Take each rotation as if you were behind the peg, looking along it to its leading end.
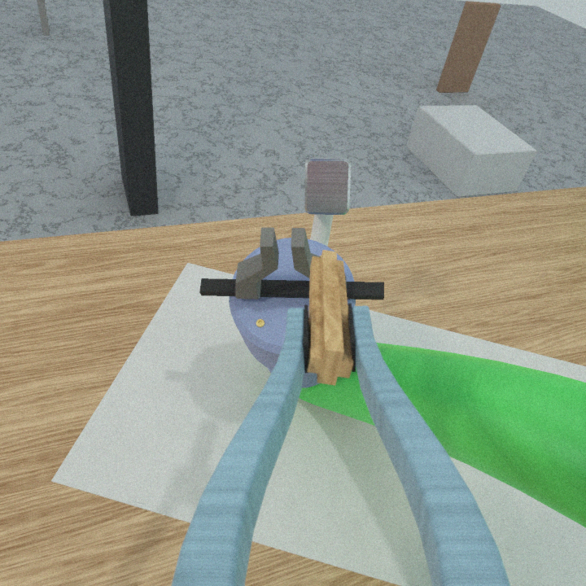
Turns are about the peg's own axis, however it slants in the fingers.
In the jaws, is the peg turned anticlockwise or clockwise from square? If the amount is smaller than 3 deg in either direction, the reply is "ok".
clockwise
